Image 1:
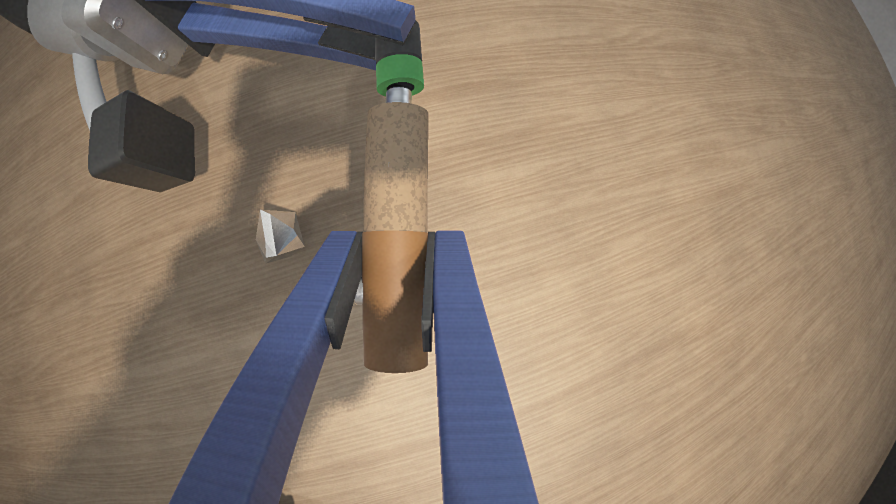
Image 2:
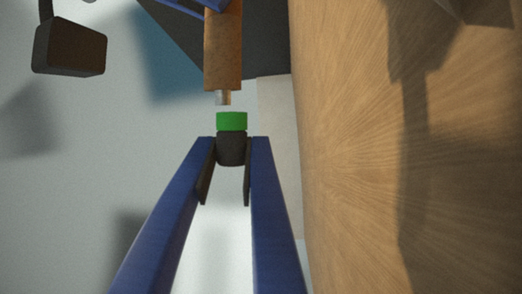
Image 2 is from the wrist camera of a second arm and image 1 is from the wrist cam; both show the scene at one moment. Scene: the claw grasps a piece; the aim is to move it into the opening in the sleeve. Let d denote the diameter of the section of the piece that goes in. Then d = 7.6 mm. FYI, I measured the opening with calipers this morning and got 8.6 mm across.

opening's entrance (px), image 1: [400, 88]
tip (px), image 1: [399, 92]
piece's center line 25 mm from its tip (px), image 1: [396, 174]
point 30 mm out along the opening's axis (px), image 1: [406, 182]
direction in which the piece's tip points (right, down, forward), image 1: [0.00, -1.00, 0.02]
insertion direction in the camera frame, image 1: [-0.09, -1.00, 0.01]
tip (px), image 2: [222, 105]
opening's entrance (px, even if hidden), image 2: [231, 112]
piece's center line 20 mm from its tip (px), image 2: [222, 62]
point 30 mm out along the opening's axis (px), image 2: [232, 50]
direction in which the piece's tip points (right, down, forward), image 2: [0.01, 0.98, 0.18]
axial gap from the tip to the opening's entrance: 3.4 mm
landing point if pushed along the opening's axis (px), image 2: [222, 112]
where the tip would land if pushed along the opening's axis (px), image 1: [398, 82]

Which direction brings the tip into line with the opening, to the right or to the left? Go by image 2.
right

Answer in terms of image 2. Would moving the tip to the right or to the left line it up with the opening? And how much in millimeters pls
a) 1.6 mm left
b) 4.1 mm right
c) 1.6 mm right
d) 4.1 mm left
b

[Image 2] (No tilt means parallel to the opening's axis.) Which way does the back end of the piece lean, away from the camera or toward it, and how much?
Toward the camera, 5.0 degrees.

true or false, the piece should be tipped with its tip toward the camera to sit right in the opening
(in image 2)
true

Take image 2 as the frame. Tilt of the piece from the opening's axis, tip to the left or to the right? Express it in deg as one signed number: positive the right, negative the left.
1.4
